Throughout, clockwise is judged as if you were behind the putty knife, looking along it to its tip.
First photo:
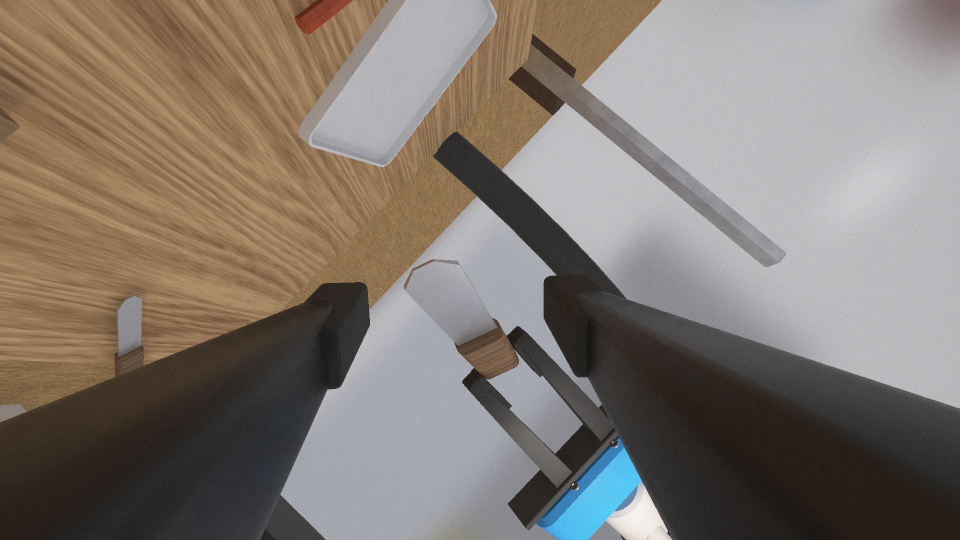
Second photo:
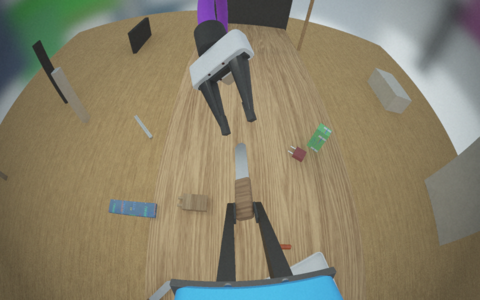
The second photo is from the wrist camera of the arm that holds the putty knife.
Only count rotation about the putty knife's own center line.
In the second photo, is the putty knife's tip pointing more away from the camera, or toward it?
away
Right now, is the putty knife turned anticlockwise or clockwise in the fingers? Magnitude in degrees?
anticlockwise, 20.5 deg
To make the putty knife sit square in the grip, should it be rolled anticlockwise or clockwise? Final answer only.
clockwise
